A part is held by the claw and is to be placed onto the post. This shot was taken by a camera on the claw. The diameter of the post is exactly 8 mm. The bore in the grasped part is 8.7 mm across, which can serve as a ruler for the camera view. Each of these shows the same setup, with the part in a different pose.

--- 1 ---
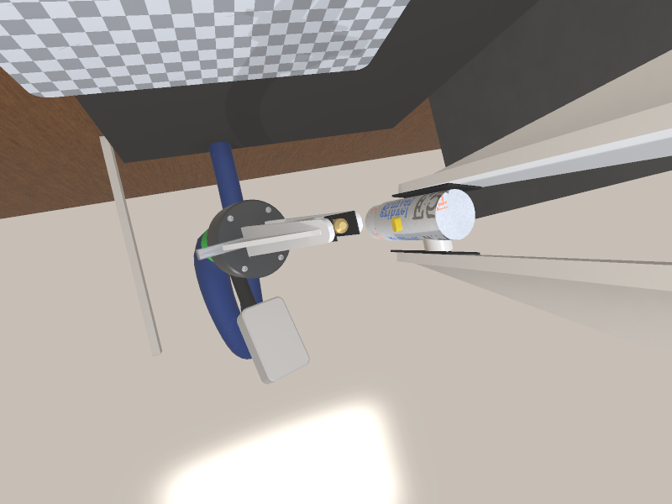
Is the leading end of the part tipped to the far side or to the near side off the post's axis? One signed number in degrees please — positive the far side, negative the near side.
0

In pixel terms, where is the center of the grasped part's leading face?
[379, 222]

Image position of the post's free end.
[342, 225]

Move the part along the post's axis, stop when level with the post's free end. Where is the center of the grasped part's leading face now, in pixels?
[342, 225]

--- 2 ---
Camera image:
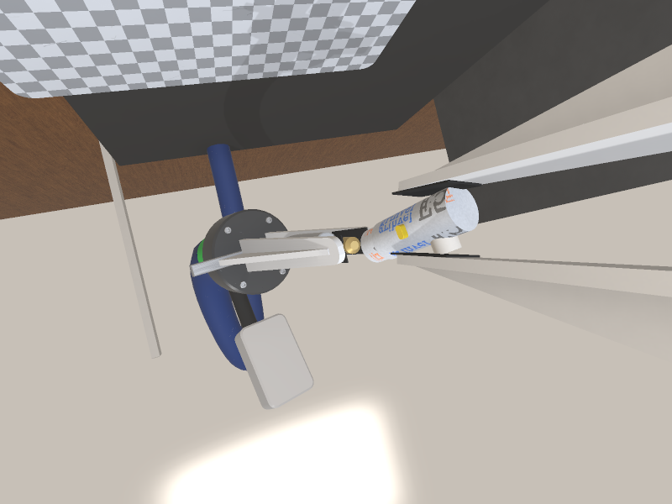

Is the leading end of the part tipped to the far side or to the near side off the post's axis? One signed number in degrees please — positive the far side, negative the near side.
-9

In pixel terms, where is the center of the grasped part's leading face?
[374, 245]

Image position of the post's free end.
[354, 245]

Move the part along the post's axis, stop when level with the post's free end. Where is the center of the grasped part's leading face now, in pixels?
[358, 245]

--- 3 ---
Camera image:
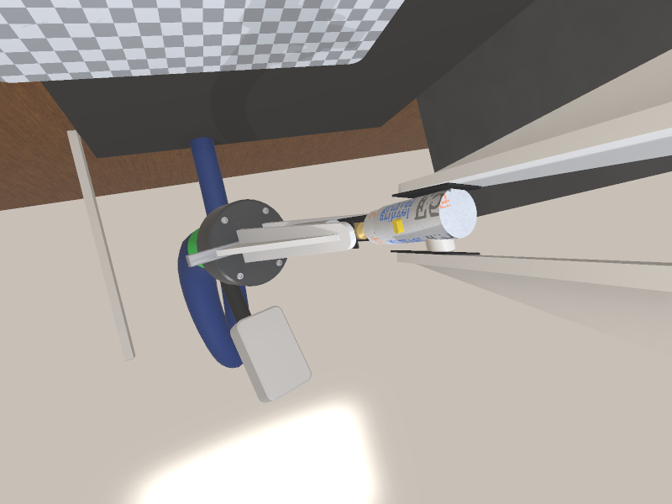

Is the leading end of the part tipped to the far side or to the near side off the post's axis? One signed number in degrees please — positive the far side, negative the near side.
1

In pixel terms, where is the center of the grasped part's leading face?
[377, 227]

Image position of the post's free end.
[366, 230]

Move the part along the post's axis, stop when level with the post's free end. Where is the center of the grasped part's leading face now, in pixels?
[364, 228]

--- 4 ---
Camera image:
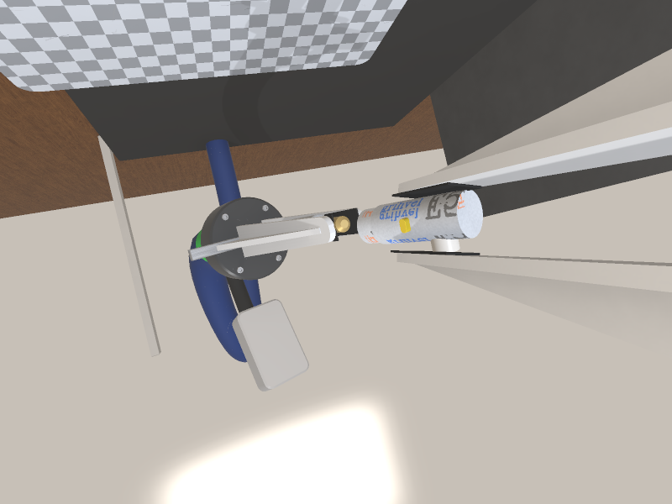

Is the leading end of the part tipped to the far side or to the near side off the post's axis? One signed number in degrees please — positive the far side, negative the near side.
-16

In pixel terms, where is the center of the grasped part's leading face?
[369, 226]

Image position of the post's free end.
[344, 223]

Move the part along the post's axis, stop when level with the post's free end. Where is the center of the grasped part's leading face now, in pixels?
[344, 228]
